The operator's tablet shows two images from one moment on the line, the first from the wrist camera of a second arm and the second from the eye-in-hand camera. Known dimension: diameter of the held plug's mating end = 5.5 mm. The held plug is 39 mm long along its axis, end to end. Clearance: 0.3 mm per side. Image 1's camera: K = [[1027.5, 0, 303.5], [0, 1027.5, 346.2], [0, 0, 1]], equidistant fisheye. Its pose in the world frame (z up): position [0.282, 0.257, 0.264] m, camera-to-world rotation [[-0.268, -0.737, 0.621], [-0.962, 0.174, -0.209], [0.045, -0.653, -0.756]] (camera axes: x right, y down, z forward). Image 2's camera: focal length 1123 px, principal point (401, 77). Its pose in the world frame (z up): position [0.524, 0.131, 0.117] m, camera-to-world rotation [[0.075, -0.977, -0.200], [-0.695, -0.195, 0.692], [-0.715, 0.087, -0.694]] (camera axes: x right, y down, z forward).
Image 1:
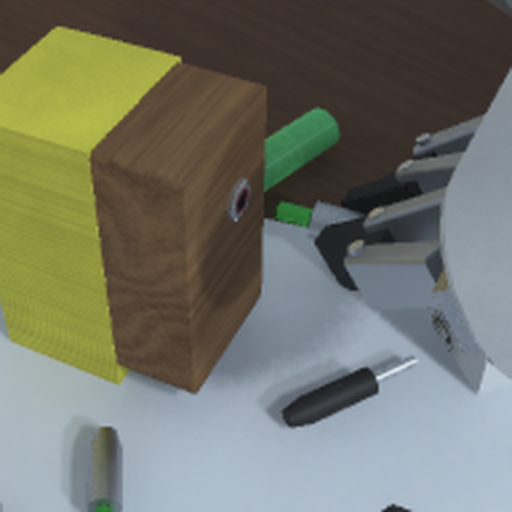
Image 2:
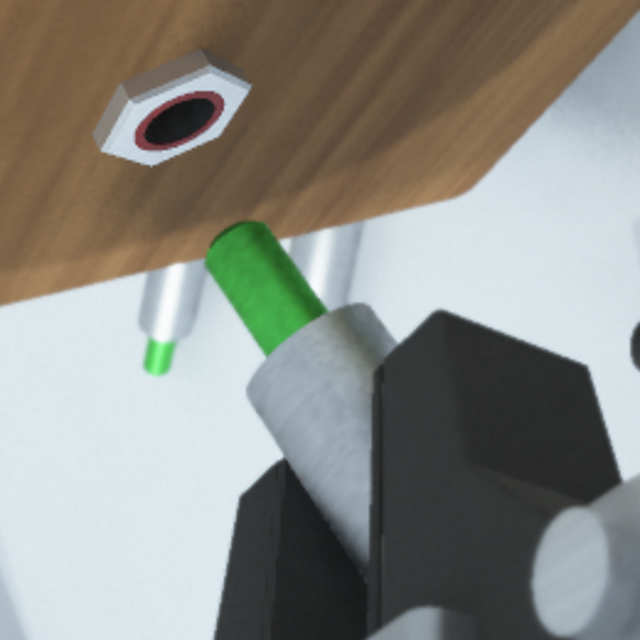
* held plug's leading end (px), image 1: (276, 209)
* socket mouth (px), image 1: (242, 200)
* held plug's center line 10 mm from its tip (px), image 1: (310, 218)
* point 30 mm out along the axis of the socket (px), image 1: (337, 231)
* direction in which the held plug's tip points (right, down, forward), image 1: [-0.96, -0.27, 0.12]
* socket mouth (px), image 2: (179, 121)
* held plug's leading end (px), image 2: (231, 238)
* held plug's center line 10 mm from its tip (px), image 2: (303, 342)
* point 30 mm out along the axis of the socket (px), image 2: (358, 462)
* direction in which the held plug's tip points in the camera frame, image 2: [-0.58, -0.68, 0.45]
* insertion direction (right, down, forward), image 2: [-0.49, -0.77, 0.41]
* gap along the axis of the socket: 11.1 mm
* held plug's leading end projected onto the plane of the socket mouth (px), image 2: (171, 122)
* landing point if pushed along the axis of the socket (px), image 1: (242, 198)
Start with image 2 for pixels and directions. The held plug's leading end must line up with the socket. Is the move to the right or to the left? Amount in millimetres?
0.6 mm right
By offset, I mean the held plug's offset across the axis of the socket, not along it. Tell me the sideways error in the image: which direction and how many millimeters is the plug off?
Left, 0.6 mm
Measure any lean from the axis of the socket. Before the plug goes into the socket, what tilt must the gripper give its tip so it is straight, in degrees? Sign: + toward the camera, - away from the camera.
+4°
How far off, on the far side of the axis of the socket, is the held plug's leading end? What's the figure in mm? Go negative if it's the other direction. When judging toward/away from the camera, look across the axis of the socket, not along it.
-0.4
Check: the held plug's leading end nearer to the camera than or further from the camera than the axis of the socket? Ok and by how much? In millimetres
0.4 mm nearer
